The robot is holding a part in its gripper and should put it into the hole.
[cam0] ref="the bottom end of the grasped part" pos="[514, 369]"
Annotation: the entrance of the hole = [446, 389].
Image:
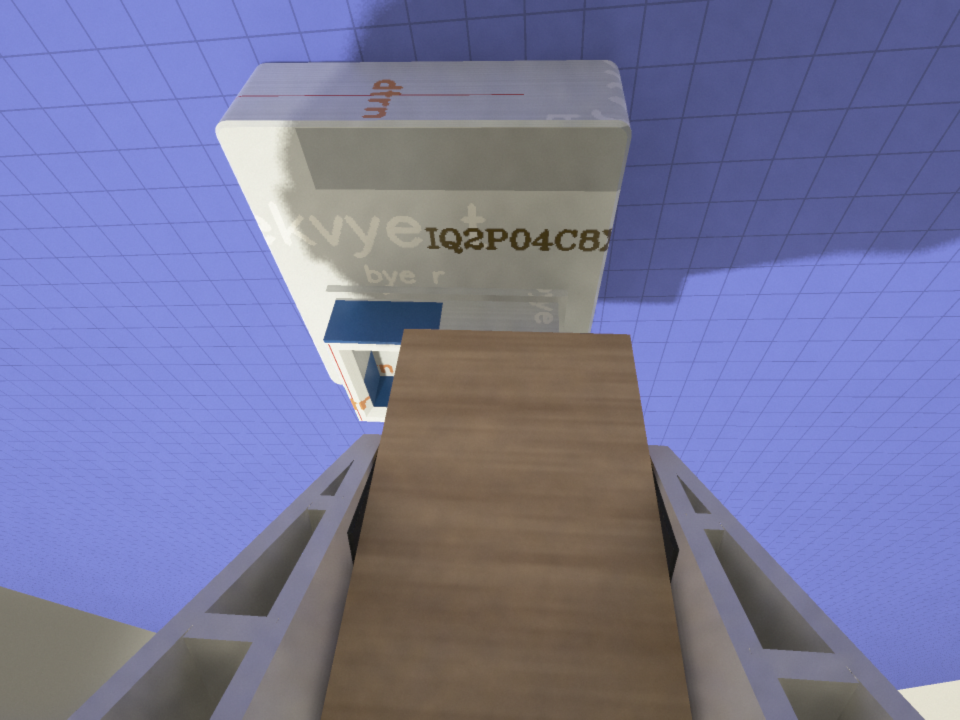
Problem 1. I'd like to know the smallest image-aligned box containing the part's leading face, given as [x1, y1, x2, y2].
[411, 328, 622, 404]
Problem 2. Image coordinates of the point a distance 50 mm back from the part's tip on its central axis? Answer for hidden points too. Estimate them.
[506, 649]
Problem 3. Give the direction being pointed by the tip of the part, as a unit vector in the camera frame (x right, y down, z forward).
[0.06, -0.77, 0.63]
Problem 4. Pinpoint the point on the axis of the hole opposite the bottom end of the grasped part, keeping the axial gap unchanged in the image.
[443, 416]
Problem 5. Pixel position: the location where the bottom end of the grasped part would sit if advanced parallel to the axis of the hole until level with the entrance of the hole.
[515, 339]
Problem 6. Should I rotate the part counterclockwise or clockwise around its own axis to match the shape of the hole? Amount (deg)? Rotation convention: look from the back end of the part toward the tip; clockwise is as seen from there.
0°
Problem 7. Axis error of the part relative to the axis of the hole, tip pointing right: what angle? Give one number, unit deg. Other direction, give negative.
0
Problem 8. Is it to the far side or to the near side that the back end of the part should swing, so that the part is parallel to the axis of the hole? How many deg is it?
Far side, 3°
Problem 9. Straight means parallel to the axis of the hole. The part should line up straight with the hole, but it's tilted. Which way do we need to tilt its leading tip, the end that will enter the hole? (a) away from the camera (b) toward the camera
b
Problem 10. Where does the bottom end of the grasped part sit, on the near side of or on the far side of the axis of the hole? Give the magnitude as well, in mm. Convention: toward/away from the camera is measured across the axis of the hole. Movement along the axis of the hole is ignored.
Near side, 21.2 mm
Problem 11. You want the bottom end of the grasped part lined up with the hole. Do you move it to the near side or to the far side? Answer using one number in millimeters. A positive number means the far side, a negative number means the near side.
21.2
